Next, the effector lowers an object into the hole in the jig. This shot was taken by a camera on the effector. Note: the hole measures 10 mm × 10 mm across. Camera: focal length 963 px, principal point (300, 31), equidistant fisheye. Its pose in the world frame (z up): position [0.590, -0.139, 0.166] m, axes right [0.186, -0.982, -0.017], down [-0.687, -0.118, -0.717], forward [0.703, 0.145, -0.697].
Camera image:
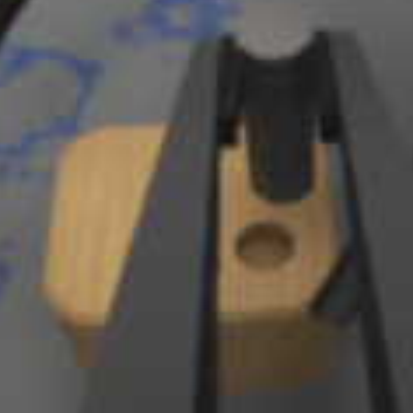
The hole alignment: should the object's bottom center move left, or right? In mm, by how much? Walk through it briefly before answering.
Bottom at (282, 178), hole at (264, 246)
Gap along the axis ≈ 30.0 mm
Pushed straight in, it lands at (288, 288)
Its miss has a component of 21.1 px right
Scale that way ≈ 6.04 px/mm
Offset = 21.1 / 6.04 = 3.5 mm
=> 3.5 mm left

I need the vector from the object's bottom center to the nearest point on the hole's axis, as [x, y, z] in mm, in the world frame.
[7.3, 5.6, 0.0]

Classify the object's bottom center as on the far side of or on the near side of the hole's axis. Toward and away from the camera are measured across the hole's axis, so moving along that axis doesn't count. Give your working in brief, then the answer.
Bottom at (282, 178), hole at (264, 246)
Gap along the axis ≈ 30.0 mm
Pushed straight in, it lands at (288, 288)
Its miss has a component of 43.2 px to the near side
Scale that way ≈ 5.08 px/mm
Offset = 43.2 / 5.08 = 8.5 mm
=> near side

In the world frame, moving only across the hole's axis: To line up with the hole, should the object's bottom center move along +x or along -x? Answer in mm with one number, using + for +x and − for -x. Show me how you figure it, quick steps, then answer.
Move right ≈ -3.5 mm, along [0.26, -0.97, 0.00]
Move to the far side ≈ 8.5 mm, along [0.97, 0.26, 0.00]
x: -3.5 × 0.26 + 8.5 × 0.97 = 7.3 mm
=> 7.3

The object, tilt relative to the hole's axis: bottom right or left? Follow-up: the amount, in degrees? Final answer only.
0 deg

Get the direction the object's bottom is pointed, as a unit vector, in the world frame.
[0.00, -0.01, -1.00]

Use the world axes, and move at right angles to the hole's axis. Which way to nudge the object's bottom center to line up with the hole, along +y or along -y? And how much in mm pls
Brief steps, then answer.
Move right ≈ -3.5 mm, along [0.26, -0.97, 0.00]
Move to the far side ≈ 8.5 mm, along [0.97, 0.26, 0.00]
y: -3.5 × -0.97 + 8.5 × 0.26 = 5.6 mm
=> 5.6 mm +y

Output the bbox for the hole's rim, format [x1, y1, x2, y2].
[234, 221, 294, 271]

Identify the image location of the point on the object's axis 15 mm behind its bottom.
(278, 106)

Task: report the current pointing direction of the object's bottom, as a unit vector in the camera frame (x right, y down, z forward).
[0.02, 0.72, 0.70]

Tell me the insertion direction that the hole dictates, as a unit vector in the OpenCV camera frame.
[0.02, 0.72, 0.70]

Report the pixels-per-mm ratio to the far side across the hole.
4.9

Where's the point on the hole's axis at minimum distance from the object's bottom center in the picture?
(254, 132)

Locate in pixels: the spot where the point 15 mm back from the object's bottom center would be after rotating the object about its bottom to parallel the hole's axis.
(279, 106)
